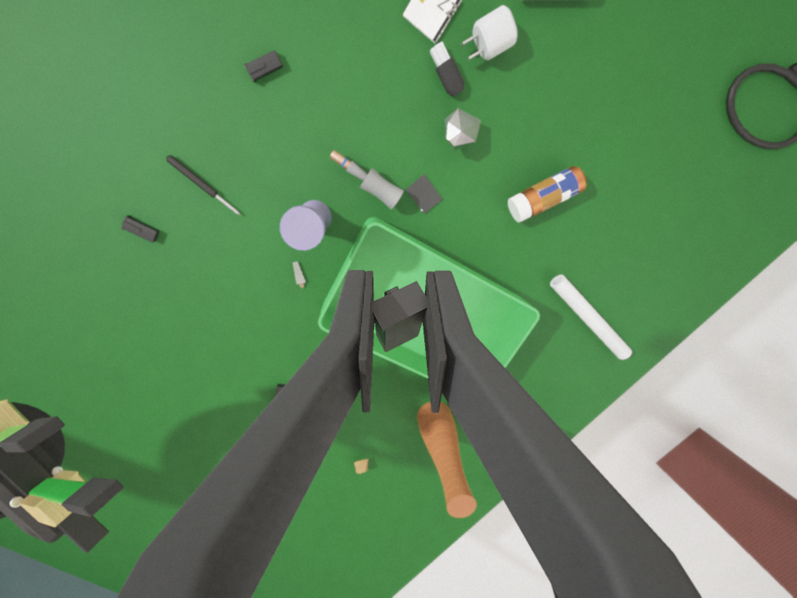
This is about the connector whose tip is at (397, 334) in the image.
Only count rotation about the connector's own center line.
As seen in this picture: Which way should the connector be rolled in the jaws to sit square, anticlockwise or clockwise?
Clockwise

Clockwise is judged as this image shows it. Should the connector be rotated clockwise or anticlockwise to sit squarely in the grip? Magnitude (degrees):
28° clockwise

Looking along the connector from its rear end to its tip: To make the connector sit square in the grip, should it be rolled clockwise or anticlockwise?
Clockwise
